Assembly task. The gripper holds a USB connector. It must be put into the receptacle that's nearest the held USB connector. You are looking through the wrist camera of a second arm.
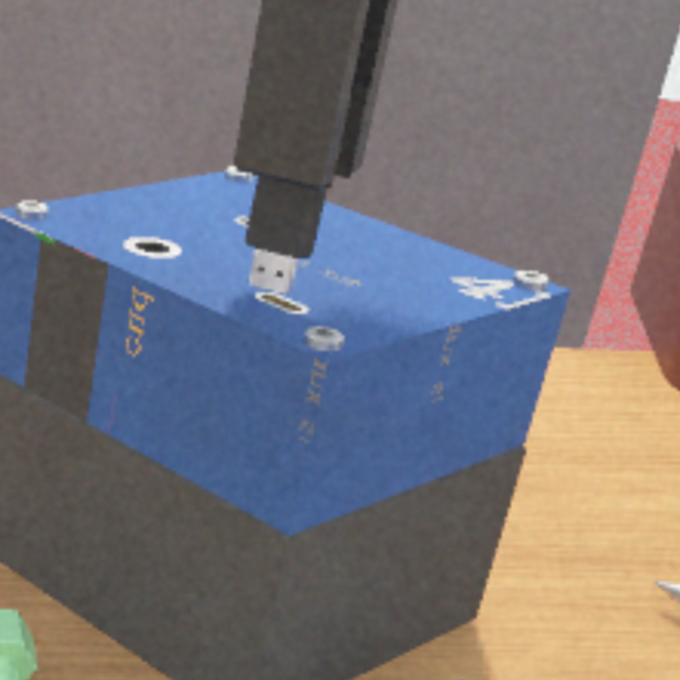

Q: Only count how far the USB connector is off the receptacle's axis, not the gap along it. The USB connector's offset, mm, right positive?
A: -2.6 mm
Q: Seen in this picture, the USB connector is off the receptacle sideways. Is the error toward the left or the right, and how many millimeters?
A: Toward the left, 2.6 mm
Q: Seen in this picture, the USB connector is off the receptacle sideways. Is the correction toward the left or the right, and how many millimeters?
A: Toward the right, 2.6 mm
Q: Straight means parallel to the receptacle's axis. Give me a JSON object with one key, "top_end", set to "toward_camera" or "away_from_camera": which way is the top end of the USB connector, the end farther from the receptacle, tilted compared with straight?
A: {"top_end": "away_from_camera"}
